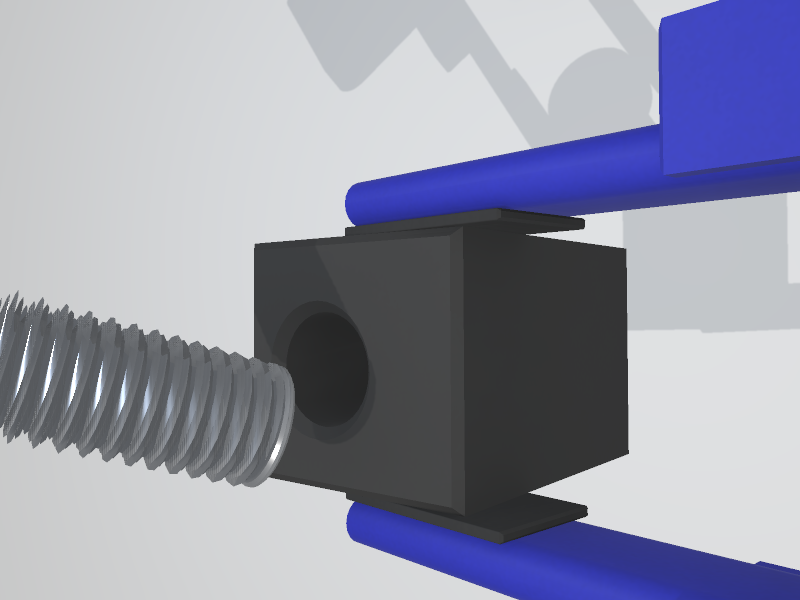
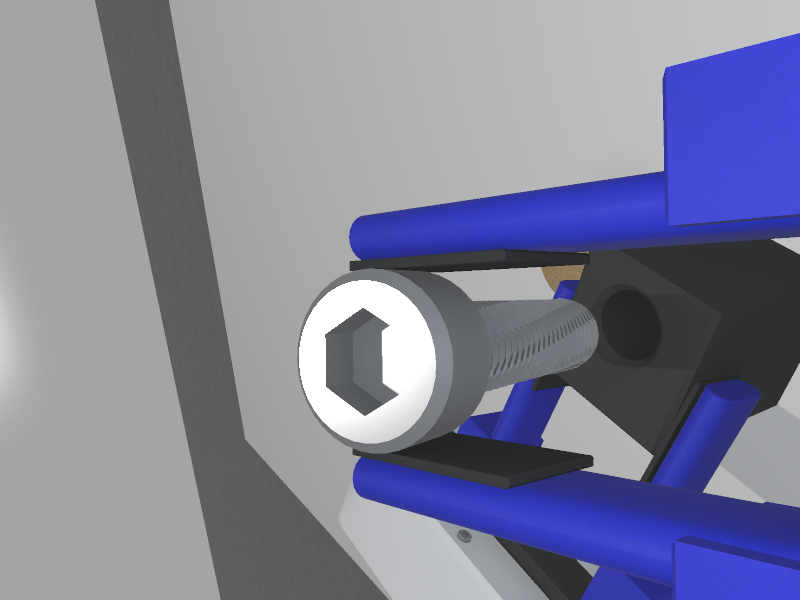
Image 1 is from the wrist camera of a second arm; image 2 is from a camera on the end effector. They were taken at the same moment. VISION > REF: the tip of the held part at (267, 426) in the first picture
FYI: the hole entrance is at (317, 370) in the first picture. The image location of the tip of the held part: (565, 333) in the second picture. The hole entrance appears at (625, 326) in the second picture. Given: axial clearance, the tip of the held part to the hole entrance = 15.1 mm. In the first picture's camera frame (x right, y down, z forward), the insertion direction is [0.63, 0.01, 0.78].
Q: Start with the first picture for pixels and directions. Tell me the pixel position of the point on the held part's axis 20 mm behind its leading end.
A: (142, 396)

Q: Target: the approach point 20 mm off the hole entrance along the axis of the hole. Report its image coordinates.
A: (226, 378)

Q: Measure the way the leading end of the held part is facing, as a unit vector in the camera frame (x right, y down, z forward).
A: [0.83, 0.30, 0.48]

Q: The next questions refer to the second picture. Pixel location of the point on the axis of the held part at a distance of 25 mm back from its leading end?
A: (533, 338)

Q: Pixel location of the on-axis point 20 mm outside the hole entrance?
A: (576, 339)

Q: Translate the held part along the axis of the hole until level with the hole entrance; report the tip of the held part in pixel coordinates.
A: (601, 324)

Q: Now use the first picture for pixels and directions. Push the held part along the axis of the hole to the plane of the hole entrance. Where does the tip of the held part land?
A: (334, 415)

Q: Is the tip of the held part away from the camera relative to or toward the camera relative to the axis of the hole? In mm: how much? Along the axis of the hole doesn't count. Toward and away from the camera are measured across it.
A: 3 mm toward

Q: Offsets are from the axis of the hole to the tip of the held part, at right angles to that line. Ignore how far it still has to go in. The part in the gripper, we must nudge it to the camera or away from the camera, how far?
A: Away from the camera, 3 mm.

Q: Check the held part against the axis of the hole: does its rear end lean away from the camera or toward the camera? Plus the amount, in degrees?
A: 17.9° away

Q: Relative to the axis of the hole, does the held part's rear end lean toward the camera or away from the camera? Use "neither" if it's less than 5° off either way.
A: away

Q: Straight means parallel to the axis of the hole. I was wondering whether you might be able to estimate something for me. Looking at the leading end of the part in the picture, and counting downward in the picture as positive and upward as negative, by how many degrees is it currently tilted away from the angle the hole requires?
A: +20.0°

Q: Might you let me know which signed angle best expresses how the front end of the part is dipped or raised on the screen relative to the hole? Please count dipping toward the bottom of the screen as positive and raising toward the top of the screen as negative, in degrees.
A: +20.0°

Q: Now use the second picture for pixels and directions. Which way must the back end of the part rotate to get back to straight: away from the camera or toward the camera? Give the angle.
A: Away from the camera, 26.5°

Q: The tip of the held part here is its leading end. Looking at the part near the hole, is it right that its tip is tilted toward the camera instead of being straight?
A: No
